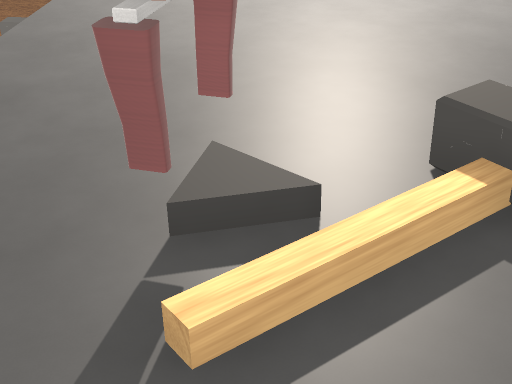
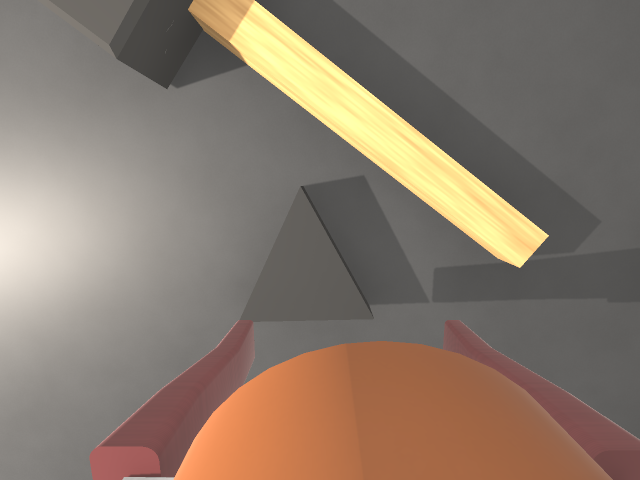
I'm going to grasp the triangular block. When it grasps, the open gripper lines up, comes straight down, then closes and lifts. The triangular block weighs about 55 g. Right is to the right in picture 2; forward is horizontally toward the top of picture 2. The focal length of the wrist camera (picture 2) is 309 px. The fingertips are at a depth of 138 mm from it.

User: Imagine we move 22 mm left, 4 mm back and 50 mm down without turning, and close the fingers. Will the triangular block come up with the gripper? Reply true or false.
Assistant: true
